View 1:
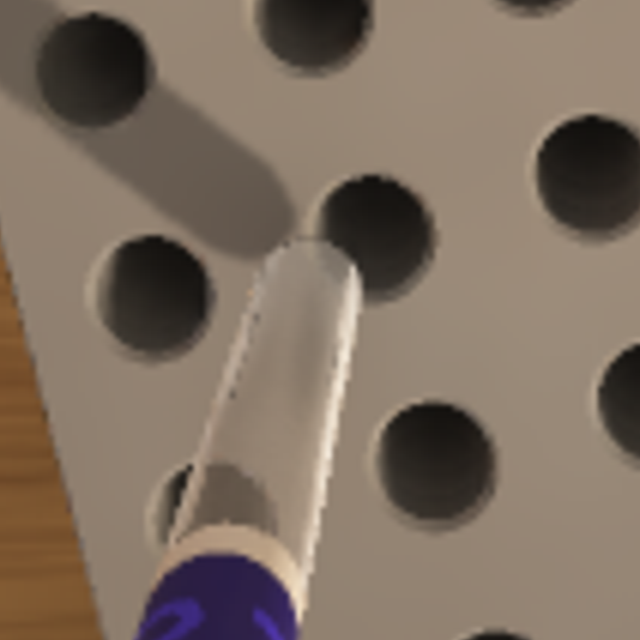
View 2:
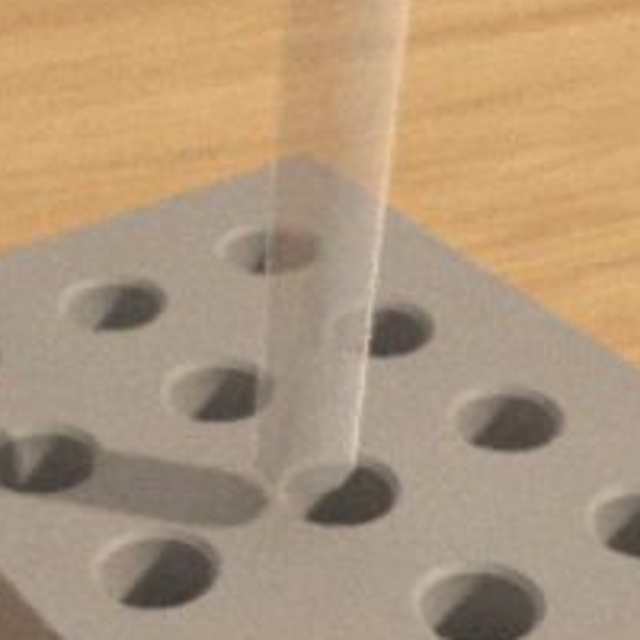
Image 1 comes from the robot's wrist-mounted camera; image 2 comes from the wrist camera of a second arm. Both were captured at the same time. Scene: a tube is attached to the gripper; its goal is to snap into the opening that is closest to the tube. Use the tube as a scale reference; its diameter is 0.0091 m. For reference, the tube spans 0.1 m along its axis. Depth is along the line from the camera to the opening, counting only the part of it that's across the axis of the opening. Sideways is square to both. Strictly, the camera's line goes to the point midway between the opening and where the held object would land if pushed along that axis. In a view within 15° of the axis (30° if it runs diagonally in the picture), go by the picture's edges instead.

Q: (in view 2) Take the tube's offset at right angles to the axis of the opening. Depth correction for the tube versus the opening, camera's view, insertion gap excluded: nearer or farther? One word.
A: farther
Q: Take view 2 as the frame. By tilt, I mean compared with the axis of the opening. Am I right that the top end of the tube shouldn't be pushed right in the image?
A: Yes
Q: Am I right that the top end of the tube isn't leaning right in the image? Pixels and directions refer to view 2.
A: No
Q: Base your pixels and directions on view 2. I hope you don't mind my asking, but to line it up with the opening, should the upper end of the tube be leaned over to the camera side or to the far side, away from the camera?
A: Far side
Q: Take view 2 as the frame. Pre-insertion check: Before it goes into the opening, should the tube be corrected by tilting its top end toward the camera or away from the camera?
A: Its top end should be tilted 2° away from the camera.
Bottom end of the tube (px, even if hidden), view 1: [308, 287]
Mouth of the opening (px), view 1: [370, 236]
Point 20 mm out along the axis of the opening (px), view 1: [340, 314]
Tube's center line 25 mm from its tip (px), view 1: [275, 416]
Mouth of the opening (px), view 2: [339, 488]
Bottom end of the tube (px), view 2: [303, 466]
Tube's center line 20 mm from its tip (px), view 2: [321, 271]
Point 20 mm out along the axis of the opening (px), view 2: [344, 299]
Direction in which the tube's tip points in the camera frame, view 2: [-0.07, 0.70, 0.72]
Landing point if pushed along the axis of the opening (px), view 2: [302, 515]
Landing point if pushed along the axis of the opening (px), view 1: [318, 267]
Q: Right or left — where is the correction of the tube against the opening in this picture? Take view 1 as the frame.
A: Right
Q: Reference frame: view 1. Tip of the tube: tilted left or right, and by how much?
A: Left by 4°
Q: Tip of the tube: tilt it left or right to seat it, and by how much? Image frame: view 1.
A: Right by 4°
